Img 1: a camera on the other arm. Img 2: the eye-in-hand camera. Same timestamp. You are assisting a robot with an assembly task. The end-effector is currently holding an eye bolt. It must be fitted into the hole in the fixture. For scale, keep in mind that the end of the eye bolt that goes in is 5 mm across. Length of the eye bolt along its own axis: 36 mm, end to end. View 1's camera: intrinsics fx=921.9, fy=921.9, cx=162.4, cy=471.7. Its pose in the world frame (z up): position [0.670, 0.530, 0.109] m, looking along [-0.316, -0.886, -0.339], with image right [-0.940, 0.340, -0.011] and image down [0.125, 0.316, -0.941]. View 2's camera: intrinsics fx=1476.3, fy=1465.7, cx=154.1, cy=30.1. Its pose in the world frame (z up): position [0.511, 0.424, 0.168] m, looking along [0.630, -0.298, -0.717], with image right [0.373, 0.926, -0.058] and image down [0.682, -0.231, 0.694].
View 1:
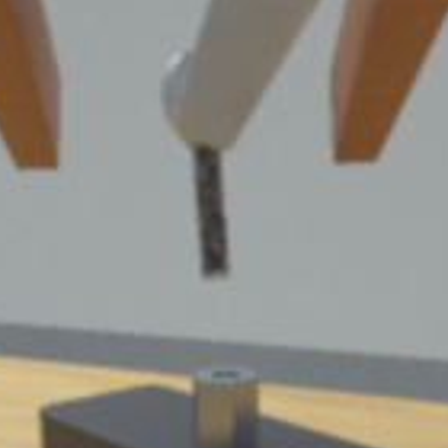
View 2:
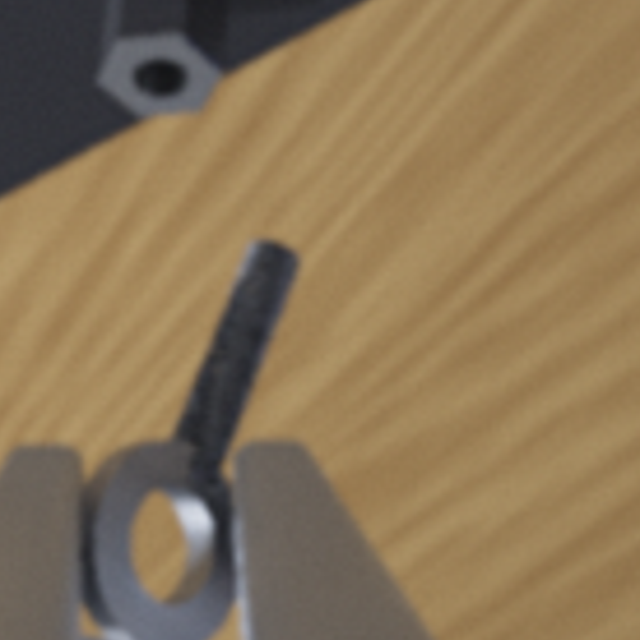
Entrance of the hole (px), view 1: (225, 374)
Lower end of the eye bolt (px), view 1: (216, 276)
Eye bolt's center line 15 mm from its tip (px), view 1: (209, 184)
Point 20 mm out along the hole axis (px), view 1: (227, 261)
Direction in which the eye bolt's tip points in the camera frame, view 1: [0.08, 1.00, 0.03]
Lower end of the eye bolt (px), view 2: (275, 254)
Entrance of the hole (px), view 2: (161, 79)
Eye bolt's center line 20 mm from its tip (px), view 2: (196, 452)
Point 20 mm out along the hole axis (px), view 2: (148, 243)
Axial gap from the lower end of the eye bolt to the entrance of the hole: 18.9 mm
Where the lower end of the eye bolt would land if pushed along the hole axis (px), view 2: (275, 98)
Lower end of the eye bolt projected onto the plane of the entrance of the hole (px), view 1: (215, 390)
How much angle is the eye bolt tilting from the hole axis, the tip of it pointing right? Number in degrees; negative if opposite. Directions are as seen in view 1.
5
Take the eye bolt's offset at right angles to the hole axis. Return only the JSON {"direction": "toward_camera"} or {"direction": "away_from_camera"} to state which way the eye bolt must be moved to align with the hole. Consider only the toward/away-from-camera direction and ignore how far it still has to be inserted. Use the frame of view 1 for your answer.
{"direction": "away_from_camera"}
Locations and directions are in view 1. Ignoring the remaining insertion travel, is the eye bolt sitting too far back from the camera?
No.
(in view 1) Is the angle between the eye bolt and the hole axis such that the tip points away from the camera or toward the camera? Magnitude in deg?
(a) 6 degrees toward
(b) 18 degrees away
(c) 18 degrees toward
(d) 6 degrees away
c
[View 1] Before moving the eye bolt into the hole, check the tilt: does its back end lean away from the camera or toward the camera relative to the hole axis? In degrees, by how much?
18 degrees away
